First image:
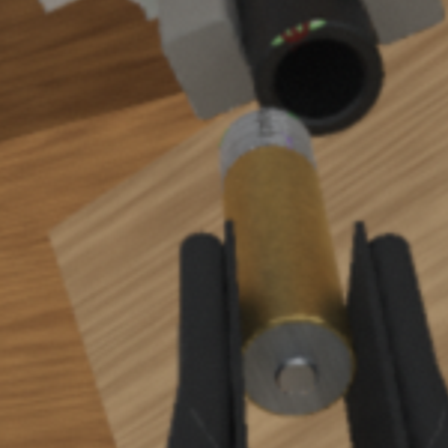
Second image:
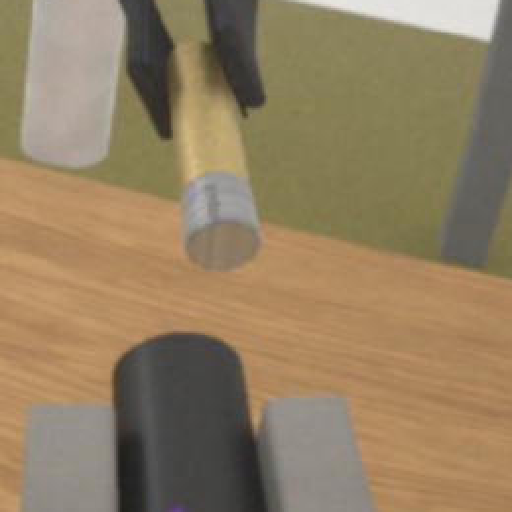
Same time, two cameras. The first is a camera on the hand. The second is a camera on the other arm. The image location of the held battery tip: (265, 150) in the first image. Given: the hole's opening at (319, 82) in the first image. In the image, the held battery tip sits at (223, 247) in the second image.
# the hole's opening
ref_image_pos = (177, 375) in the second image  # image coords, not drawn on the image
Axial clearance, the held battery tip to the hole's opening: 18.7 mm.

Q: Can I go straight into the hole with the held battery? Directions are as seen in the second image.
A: Not yet. Tilt the held battery's rear end 7° away from the camera, pivoting on its tip. Move the held battery 0.82 cm left and 0.37 cm away from the camera. Then push it straight in.
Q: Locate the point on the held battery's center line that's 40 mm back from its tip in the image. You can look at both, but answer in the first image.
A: (292, 344)
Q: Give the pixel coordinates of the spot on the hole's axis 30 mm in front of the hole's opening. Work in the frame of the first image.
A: (358, 215)
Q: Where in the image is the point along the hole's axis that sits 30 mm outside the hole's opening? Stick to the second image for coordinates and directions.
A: (162, 227)
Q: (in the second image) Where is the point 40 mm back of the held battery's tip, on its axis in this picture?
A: (197, 78)
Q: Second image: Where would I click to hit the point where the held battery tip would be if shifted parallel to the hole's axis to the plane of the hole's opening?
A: (241, 345)
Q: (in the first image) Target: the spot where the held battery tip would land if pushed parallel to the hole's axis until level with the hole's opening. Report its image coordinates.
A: (249, 72)
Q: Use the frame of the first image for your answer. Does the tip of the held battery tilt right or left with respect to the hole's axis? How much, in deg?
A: Right, 1°
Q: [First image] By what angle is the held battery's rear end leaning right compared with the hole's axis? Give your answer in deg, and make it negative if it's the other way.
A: -1
